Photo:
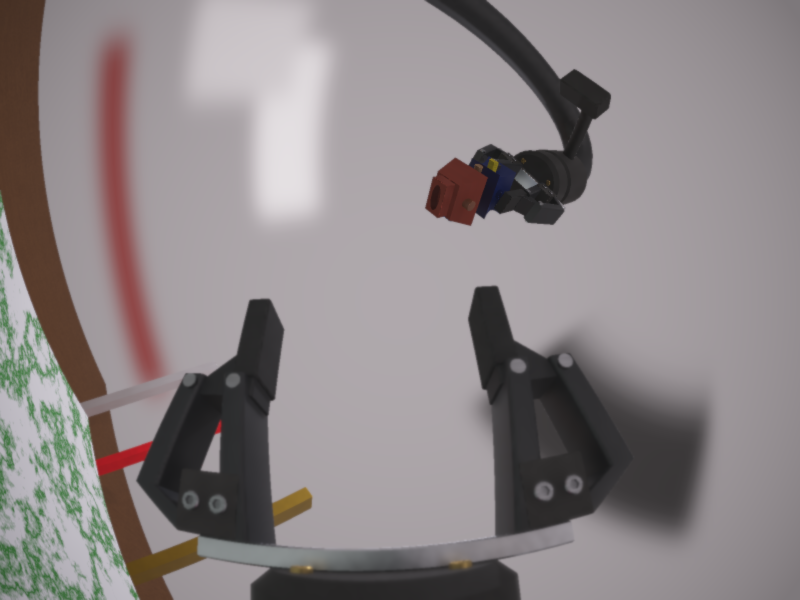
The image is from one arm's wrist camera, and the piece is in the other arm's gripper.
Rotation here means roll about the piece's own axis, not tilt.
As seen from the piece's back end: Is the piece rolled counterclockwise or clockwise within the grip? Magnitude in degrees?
12 deg clockwise
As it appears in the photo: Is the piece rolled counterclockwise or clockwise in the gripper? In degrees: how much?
12 deg counterclockwise
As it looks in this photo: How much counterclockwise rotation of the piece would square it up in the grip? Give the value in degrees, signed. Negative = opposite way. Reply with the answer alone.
-12
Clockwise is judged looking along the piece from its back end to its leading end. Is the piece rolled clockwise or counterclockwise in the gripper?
Clockwise
